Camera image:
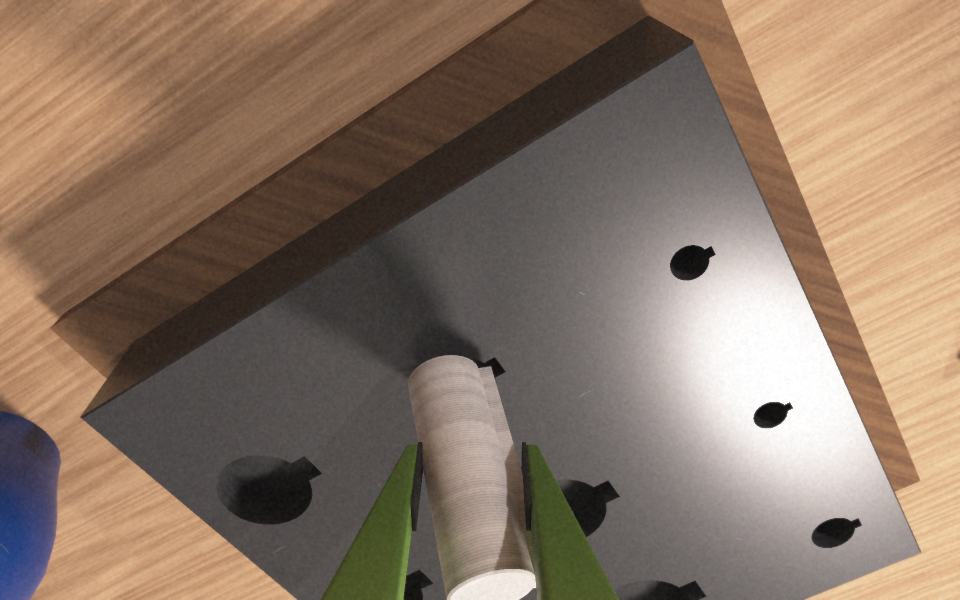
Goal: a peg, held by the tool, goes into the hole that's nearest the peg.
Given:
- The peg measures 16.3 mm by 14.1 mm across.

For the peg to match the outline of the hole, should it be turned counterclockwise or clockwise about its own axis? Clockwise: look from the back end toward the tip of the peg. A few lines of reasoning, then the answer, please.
Across its tip, its midline runs from [401, 383] to [484, 371]
Matched to the hole, that would run from [409, 396] to [479, 358]
So it's rolled about 32° clockwise
So: counterclockwise
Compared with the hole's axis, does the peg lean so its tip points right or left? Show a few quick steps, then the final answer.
Tip at [443, 377]
30 mm back along its center line: [475, 518]
If it were straight, that would be at [443, 490]
The difference has a component of 32.0 px right
At about 6.22 px/mm, that's 32.0 / 6.22 = 5.1 mm
Its back end leans asin(5.1 / 30) = 10° that way, so its tip points left
So: left
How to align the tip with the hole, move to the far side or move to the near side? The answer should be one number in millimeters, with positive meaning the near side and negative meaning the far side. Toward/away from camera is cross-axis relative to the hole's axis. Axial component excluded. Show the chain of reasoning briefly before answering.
Tip at [443, 377], hole at [459, 386]
Gap along the axis ≈ 3.9 mm
Pushed straight in, it lands at [443, 366]
Its miss has a component of 20.4 px to the near side
Scale that way ≈ 4.07 px/mm
Offset = 20.4 / 4.07 = 5.0 mm
So: -5.0
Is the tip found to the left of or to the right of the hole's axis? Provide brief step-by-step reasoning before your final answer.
Tip at [443, 377], hole at [459, 386]
Gap along the axis ≈ 3.9 mm
Pushed straight in, it lands at [443, 366]
Its miss has a component of 15.9 px left
Scale that way ≈ 4.99 px/mm
Offset = 15.9 / 4.99 = 3.2 mm
So: left
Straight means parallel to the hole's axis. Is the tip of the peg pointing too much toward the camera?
Yes
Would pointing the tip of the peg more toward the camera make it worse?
Yes
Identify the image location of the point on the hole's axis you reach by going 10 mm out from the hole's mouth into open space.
[460, 417]
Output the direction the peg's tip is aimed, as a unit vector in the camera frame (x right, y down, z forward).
[-0.21, -0.70, 0.68]
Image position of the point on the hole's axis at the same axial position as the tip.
[460, 398]
